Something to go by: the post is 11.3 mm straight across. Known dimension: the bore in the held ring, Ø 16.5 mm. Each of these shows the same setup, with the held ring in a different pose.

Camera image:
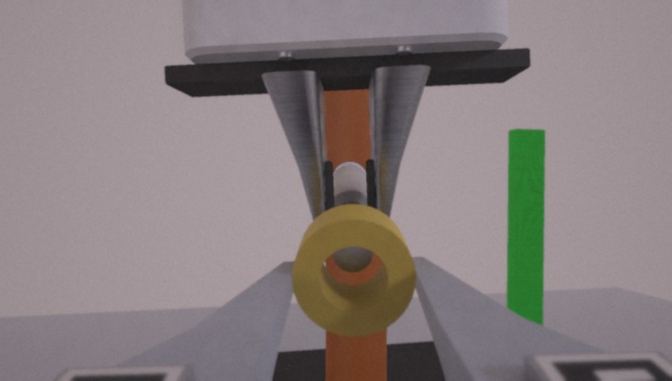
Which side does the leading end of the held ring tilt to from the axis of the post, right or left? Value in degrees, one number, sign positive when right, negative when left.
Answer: 0.0
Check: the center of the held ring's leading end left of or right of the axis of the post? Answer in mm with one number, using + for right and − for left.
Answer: 0.0
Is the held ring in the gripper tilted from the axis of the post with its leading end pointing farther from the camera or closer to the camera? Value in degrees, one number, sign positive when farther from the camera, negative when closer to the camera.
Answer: 0.0
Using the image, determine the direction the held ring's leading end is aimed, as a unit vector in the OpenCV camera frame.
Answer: [0.02, -0.20, 0.98]

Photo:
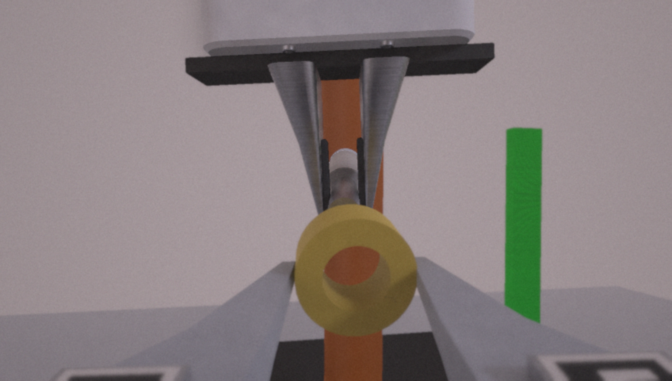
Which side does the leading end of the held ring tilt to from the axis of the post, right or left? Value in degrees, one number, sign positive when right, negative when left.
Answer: -5.4
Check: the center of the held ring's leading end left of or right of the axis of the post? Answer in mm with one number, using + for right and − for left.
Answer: 1.8
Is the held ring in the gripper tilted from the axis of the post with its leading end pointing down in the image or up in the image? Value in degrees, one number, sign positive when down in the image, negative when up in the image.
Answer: 0.5
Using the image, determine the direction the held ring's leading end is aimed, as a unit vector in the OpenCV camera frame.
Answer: [-0.07, -0.19, 0.98]
